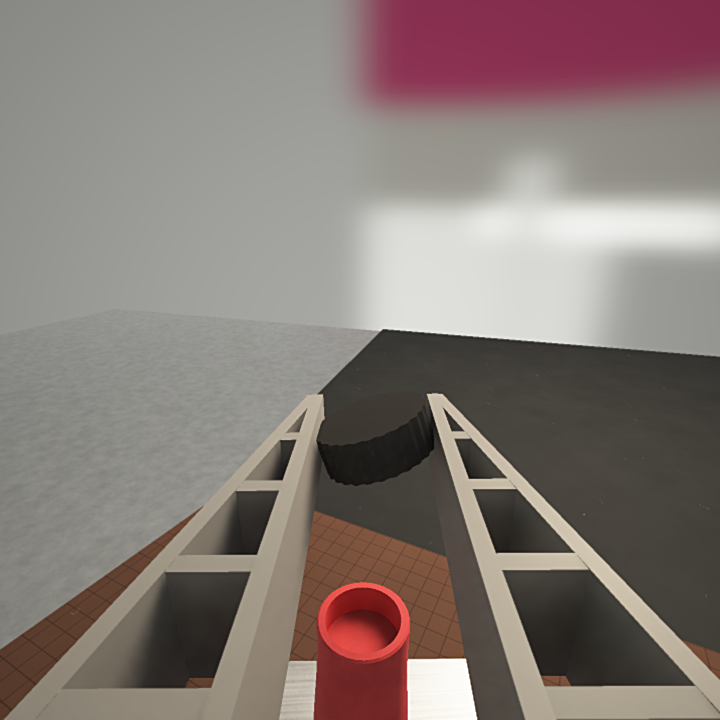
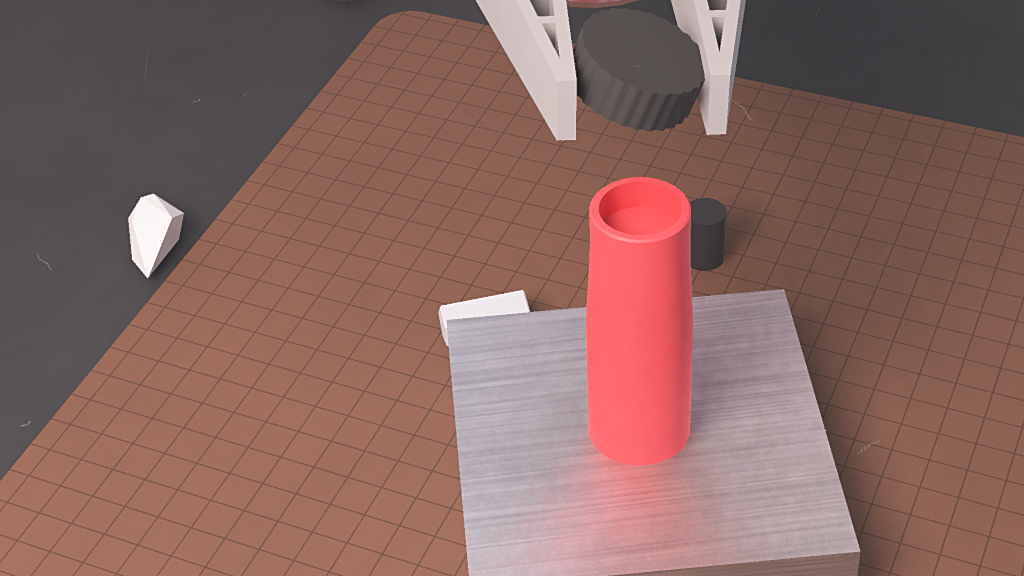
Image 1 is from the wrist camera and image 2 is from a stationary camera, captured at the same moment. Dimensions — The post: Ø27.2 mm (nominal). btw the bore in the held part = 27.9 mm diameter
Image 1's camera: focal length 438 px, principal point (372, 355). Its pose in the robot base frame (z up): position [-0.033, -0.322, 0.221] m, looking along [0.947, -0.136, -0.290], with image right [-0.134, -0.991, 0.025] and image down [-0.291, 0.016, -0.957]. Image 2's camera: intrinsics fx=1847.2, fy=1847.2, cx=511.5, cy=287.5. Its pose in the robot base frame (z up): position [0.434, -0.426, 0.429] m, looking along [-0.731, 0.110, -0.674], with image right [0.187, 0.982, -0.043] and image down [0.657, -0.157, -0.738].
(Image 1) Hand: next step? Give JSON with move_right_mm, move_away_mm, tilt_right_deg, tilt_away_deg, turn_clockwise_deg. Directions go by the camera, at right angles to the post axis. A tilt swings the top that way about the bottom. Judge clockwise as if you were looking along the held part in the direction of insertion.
{"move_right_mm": -3.8, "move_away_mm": -10.9, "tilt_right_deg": 19, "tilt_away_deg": -3, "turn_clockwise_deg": 0}
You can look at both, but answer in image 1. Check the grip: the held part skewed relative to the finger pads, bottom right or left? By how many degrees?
right, 17°
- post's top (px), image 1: (363, 617)
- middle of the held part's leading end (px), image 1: (381, 452)
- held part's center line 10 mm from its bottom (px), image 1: (370, 420)
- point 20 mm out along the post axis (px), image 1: (364, 561)
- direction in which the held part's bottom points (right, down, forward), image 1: [0.30, 0.93, 0.23]
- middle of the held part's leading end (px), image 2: (629, 86)
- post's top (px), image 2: (640, 207)
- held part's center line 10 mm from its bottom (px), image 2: (642, 55)
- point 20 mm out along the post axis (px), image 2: (640, 148)
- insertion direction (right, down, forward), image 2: [0.04, 0.74, 0.67]
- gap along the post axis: 48.1 mm
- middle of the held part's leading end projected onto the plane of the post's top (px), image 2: (629, 235)
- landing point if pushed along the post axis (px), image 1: (376, 588)
